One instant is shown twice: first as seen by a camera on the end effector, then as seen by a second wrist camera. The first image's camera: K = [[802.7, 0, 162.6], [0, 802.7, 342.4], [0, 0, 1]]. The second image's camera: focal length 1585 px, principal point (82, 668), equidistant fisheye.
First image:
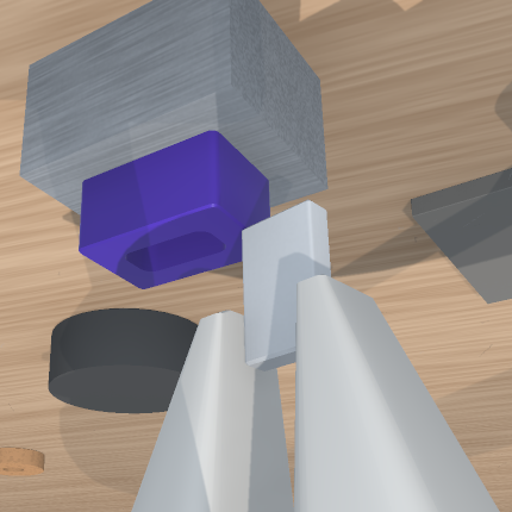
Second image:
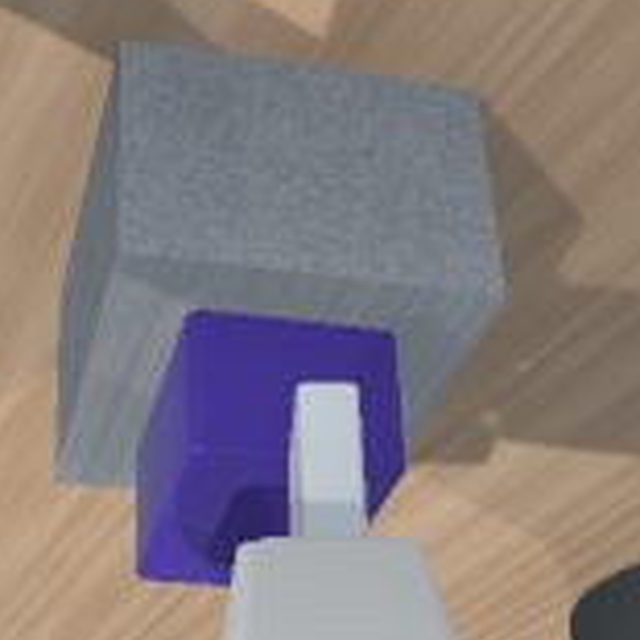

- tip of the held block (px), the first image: (282, 218)
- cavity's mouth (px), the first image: (174, 252)
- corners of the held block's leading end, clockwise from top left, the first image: (244, 228), (308, 199), (323, 208), (259, 236)
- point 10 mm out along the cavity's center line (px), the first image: (174, 303)
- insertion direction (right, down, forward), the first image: [0.01, -0.93, 0.36]
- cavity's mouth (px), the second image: (263, 528)
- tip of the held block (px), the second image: (321, 422)
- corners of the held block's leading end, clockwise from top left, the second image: (302, 382), (351, 382), (338, 459), (294, 459)
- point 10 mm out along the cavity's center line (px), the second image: (265, 624)
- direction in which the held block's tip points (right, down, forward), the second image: [0.02, -0.94, 0.35]
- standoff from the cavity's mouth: 0 mm
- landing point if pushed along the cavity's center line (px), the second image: (321, 420)
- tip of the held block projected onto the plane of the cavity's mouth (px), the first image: (282, 218)
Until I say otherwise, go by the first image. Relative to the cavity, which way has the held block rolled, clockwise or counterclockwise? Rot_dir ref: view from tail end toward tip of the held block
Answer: counterclockwise
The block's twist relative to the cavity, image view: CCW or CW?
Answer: CCW
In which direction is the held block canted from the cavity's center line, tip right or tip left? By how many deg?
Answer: 0°
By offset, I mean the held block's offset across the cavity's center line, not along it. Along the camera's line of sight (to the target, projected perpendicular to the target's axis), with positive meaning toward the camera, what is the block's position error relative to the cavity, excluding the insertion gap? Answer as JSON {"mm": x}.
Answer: {"mm": 11}
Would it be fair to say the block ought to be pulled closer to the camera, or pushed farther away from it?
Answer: pushed
